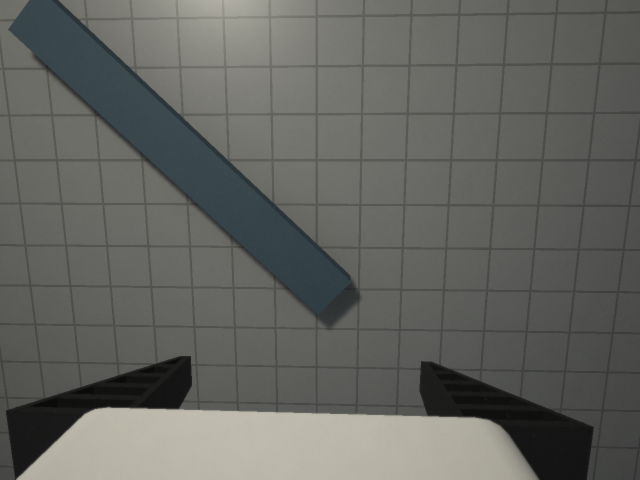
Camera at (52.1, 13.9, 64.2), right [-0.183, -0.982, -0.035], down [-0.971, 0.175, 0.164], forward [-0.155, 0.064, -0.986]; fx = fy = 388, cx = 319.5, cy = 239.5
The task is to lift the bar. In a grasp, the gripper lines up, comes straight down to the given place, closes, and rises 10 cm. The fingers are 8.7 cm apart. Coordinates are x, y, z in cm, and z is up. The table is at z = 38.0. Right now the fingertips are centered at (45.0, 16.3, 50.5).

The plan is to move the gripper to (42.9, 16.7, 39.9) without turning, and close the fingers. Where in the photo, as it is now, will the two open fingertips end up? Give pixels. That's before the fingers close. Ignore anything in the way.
(251, 321) and (383, 324)

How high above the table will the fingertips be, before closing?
1.9 cm

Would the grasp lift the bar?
No.

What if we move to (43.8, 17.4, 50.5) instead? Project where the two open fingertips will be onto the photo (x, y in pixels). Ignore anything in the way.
(171, 402) and (395, 408)

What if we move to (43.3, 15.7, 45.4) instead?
(244, 350) and (413, 354)
